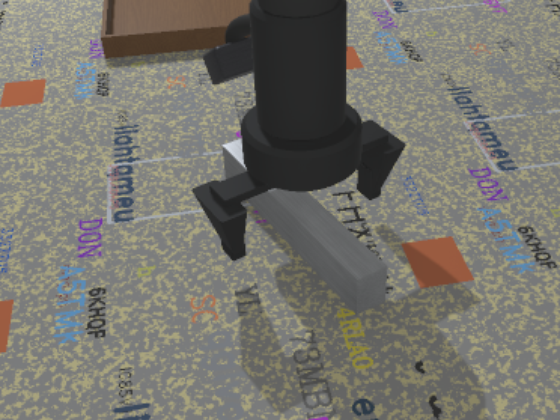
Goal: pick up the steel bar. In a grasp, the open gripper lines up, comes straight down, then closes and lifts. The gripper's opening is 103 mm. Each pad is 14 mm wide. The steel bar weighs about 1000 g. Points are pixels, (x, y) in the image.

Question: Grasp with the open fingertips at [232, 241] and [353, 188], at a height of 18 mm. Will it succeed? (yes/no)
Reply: yes
